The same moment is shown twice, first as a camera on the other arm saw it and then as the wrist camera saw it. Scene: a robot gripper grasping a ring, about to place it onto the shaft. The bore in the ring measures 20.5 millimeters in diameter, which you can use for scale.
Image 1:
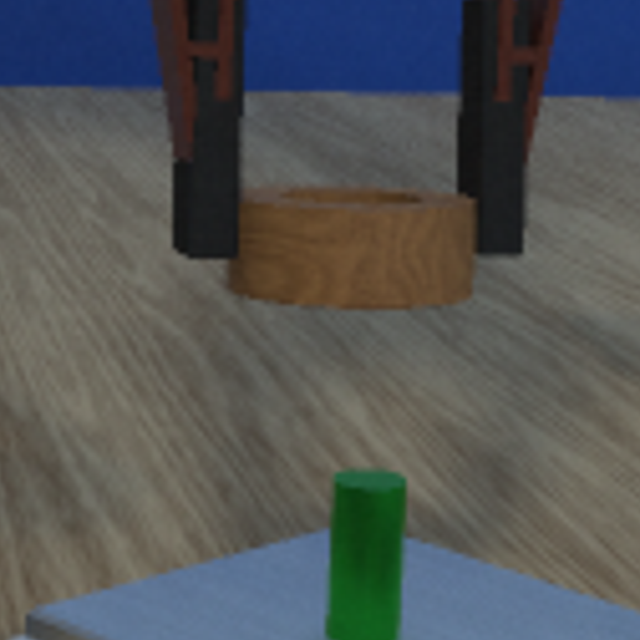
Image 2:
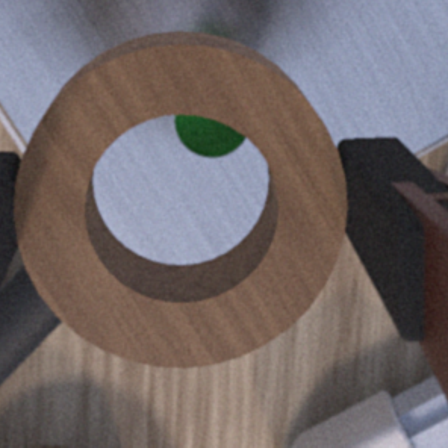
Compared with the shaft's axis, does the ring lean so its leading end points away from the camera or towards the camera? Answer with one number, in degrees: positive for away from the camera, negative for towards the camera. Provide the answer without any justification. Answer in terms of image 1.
-3
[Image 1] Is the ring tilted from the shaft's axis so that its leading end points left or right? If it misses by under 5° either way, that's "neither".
neither
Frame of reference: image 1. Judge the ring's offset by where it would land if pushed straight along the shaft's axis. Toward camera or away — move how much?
2 mm away from the camera.
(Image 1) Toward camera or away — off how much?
2 mm toward the camera.
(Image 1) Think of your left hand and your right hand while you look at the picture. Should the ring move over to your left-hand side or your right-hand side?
It should move over to the right-hand side.
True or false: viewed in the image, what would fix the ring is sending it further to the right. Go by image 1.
True
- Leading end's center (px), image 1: (349, 291)
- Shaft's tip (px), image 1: (370, 479)
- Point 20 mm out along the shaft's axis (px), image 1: (376, 342)
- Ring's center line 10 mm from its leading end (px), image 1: (351, 221)
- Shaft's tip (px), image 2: (212, 121)
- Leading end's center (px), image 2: (181, 180)
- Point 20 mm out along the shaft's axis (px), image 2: (218, 160)
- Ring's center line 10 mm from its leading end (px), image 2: (182, 201)
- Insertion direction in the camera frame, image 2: [-0.07, -0.21, 0.97]
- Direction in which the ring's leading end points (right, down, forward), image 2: [-0.08, -0.15, 0.99]
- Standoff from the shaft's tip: 27 mm
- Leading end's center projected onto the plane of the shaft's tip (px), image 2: (179, 123)
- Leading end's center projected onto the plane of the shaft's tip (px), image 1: (340, 480)
